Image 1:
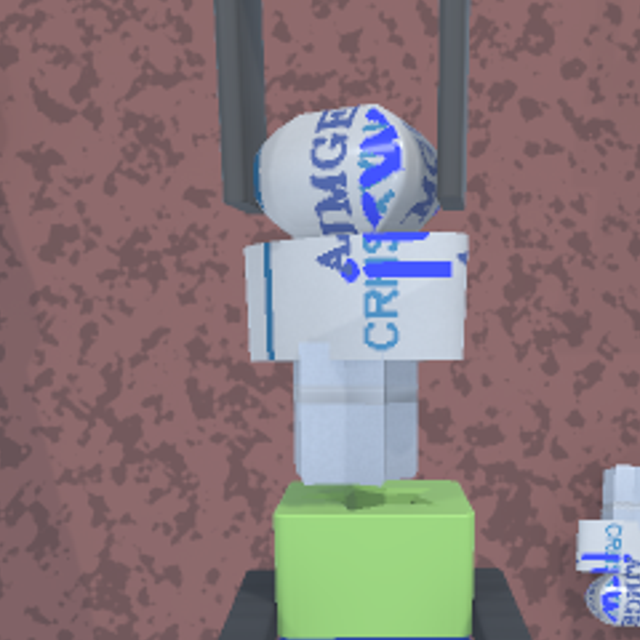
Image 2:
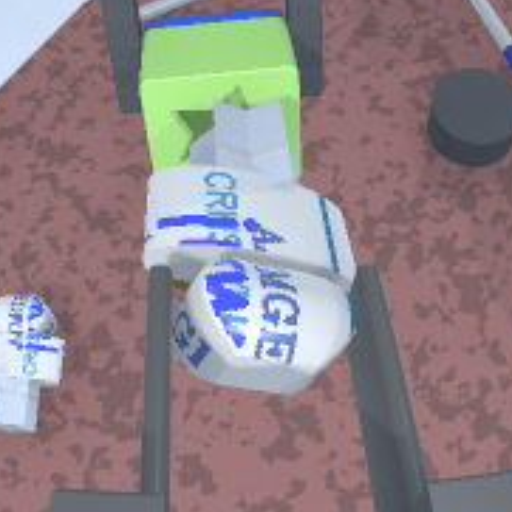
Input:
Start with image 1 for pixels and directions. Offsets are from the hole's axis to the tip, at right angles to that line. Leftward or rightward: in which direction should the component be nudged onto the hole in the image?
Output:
Rightward
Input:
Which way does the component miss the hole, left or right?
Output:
left
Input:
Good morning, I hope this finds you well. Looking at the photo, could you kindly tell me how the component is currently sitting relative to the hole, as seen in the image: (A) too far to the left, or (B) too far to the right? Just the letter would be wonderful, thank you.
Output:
A
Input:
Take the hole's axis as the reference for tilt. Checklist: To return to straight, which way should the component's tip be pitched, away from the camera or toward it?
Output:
The tip should be pitched 3° away from the camera.
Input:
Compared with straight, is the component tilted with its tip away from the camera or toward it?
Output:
It's tilted with its tip toward the camera.
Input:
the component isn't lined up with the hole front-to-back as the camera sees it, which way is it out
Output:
forward, toward the camera
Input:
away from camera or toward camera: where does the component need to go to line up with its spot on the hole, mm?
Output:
away from camera, 3 mm
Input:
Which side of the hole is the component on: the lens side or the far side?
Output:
the lens side
